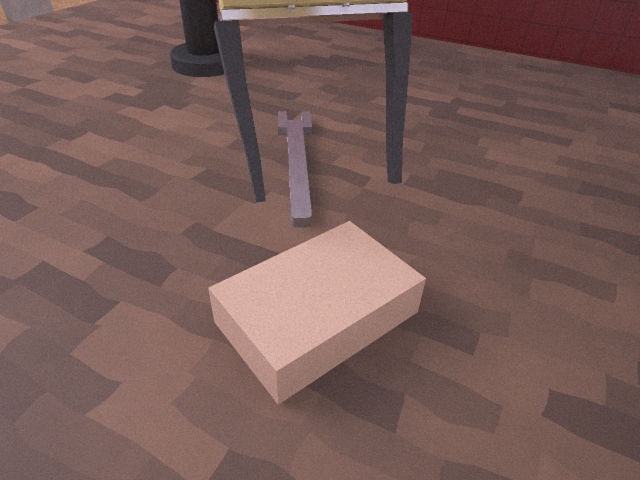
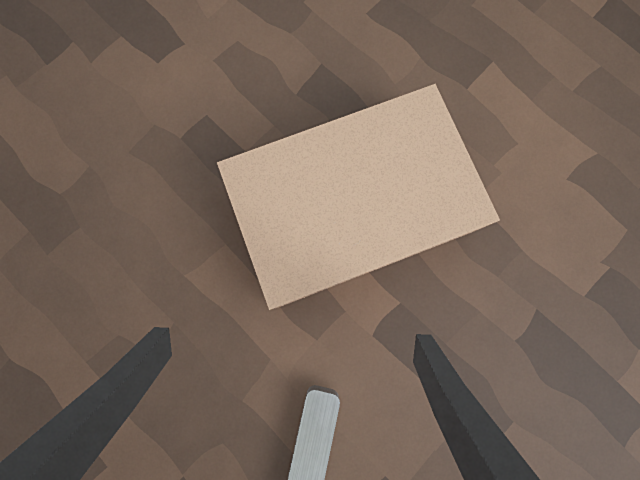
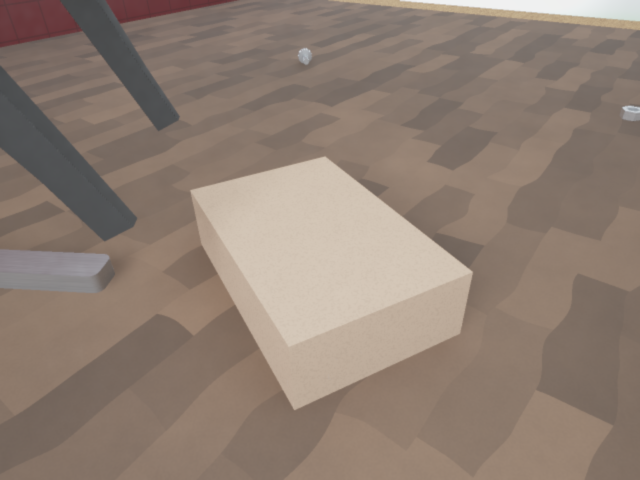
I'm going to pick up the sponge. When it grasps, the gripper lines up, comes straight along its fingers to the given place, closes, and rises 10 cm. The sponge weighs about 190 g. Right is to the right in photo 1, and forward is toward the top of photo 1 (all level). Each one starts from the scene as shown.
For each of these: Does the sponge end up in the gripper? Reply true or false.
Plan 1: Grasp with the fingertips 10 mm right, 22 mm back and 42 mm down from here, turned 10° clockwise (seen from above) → false
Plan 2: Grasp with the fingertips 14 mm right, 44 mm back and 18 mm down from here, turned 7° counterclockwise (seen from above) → false
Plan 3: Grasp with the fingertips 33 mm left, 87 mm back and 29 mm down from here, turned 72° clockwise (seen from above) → true
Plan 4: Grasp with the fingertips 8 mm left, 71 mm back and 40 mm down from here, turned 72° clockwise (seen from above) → true
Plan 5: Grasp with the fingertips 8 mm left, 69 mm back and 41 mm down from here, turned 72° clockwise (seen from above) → true
